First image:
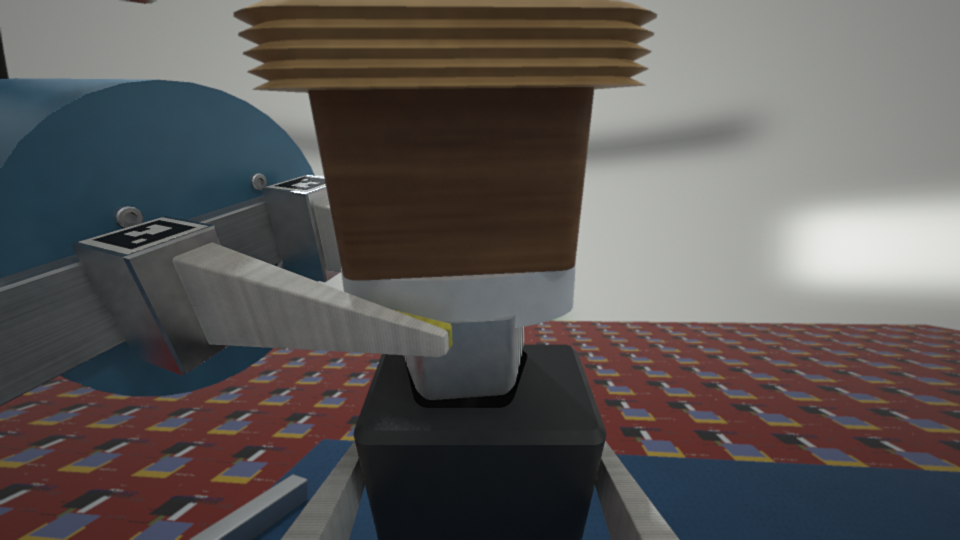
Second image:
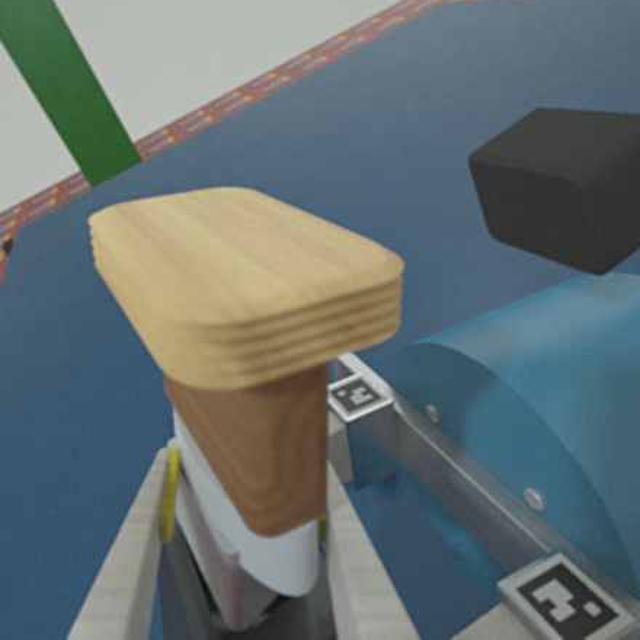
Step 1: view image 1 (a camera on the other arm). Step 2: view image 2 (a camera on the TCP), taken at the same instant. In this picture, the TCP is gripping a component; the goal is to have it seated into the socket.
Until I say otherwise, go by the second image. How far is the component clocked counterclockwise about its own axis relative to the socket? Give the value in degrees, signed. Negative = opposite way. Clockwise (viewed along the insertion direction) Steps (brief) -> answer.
Across its leading end, its midline runs from [201, 567] to [278, 531]
Matched to the socket, that would run from [199, 564] to [280, 534]
So it's rolled about 5° counterclockwise
Answer: 5
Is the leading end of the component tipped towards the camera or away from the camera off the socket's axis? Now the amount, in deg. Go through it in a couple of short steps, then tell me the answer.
If it were straight, the component would be seen about 41° from end-on
It's seen about 40° from end-on
Its back end leans 41 - 40 = 1° towards the camera, so its leading end points away from the camera
Answer: away, 1°
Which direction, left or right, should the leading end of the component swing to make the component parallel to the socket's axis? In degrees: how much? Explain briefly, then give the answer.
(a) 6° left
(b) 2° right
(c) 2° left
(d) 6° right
Leading end at [241, 548]
50 mm back along its center line: [227, 342]
If it were straight, that would be at [236, 338]
The difference has a component of 8.8 px left
At about 5.55 px/mm, that's 8.8 / 5.55 = 1.6 mm
Its back end leans asin(1.6 / 50) = 2° that way, so its leading end points right
Answer: c
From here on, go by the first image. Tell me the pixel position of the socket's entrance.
[464, 375]
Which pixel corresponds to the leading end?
[465, 369]
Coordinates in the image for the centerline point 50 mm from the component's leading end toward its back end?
[457, 160]
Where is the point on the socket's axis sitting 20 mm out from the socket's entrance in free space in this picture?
[463, 308]
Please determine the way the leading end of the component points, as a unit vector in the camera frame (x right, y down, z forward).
[0.01, 0.91, 0.42]
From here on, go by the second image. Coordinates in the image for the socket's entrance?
[241, 555]
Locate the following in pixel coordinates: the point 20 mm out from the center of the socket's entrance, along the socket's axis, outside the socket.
[239, 480]
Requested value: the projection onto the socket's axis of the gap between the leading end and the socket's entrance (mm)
1.9 mm
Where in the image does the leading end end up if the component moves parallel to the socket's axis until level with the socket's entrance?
[241, 555]
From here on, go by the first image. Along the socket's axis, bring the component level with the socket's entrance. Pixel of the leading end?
[465, 375]
